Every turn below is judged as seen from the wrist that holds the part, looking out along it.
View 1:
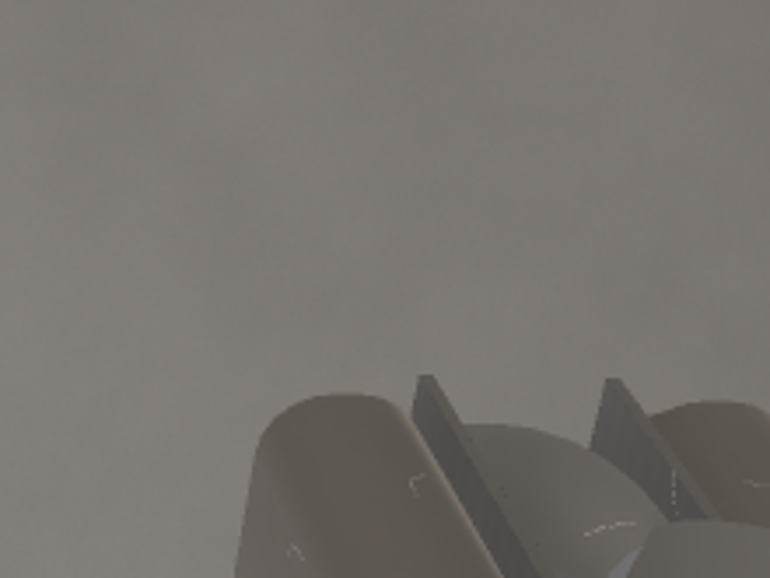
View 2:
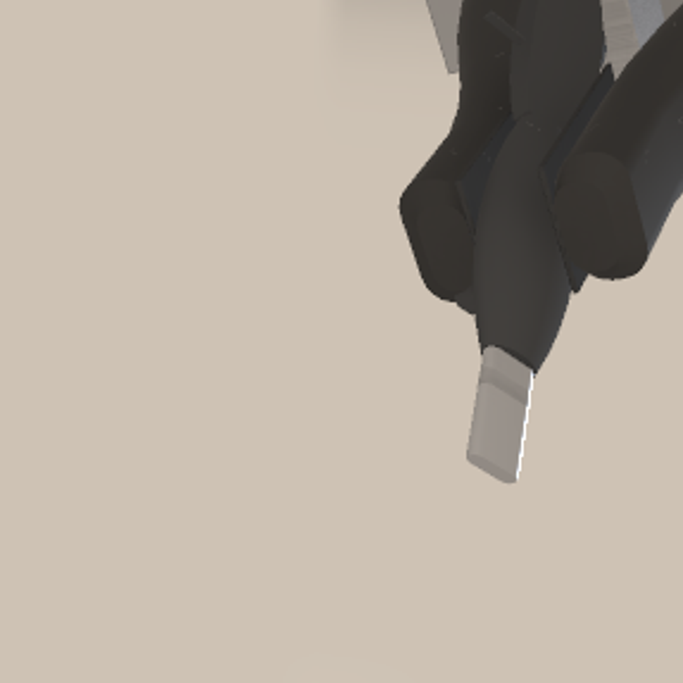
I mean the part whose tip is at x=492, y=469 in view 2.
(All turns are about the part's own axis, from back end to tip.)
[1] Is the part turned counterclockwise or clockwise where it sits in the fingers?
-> clockwise
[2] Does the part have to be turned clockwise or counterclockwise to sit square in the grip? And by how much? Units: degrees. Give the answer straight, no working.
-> counterclockwise, 26.5°
